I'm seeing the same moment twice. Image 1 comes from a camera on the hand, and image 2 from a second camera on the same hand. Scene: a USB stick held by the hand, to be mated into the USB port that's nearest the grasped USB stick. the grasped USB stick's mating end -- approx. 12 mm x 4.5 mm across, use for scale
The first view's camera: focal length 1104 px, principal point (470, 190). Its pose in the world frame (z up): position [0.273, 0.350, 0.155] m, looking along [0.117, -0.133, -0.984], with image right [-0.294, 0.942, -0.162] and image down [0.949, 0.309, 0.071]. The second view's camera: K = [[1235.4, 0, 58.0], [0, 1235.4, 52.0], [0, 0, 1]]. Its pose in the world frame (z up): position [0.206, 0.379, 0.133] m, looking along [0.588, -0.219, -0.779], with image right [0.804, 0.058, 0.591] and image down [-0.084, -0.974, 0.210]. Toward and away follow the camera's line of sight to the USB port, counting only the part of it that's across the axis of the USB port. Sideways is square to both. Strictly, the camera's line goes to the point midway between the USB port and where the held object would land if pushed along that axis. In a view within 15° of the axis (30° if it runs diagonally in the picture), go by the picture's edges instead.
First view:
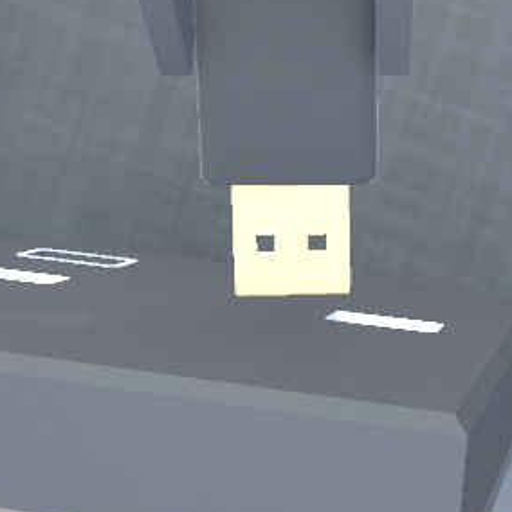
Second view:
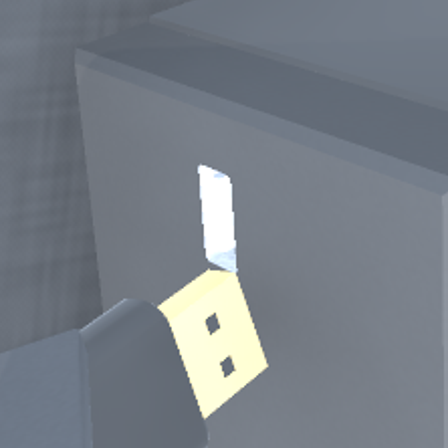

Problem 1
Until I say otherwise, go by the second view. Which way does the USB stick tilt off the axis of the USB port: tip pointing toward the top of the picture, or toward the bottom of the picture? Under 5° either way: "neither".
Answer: up
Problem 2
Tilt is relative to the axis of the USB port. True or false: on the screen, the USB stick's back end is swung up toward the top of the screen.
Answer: False
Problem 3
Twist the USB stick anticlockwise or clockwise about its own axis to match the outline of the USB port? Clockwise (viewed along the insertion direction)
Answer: clockwise
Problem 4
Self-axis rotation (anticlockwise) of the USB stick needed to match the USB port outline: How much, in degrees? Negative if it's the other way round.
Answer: -15
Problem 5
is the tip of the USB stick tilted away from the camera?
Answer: yes
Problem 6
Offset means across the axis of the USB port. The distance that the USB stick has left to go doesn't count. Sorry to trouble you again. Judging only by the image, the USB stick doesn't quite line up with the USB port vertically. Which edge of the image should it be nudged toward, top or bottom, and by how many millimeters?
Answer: Top, 10.9 mm
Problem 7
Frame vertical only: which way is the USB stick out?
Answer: Toward the bottom
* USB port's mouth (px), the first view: (384, 321)
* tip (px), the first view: (294, 289)
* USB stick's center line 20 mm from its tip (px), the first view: (289, 104)
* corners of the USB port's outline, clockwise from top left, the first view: (323, 318), (336, 310), (444, 324), (436, 333)
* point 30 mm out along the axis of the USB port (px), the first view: (408, 54)
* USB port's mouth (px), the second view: (217, 219)
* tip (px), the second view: (238, 317)
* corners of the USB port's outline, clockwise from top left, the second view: (198, 163), (230, 176), (237, 274), (206, 259)
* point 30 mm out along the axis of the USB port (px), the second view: (6, 322)
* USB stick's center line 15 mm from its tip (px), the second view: (148, 387)
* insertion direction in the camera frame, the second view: [0.80, -0.29, 0.53]
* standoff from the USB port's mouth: 3.6 mm
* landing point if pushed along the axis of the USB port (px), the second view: (261, 304)
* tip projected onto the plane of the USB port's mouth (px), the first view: (291, 322)
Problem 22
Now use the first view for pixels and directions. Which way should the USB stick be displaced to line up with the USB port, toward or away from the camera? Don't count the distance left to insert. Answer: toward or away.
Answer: away
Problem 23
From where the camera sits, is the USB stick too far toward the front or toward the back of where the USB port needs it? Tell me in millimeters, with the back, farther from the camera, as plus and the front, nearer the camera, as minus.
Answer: -3.9 mm
